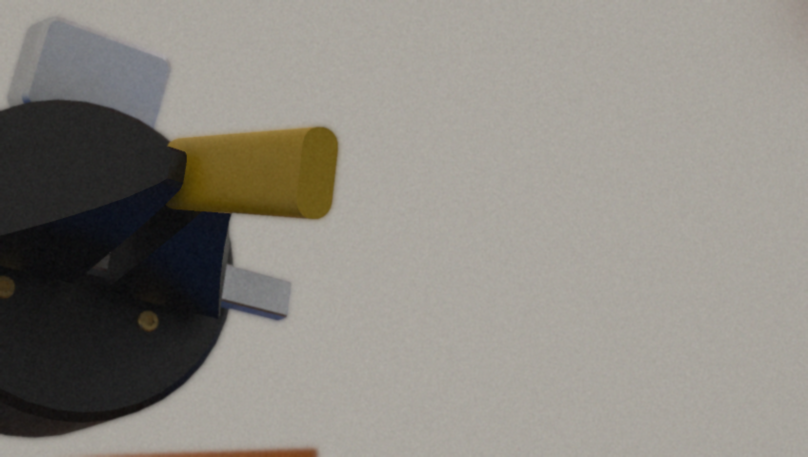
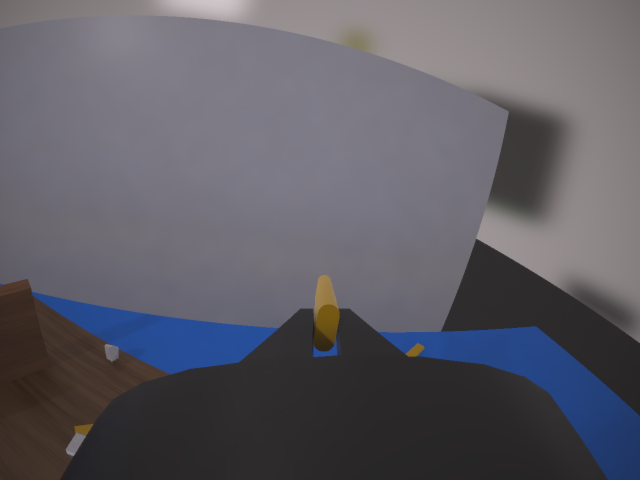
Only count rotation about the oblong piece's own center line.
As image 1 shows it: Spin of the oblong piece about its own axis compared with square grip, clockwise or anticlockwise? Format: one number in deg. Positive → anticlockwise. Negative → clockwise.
9
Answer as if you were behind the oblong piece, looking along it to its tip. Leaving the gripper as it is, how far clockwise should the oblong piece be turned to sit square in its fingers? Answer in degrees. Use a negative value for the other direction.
-9
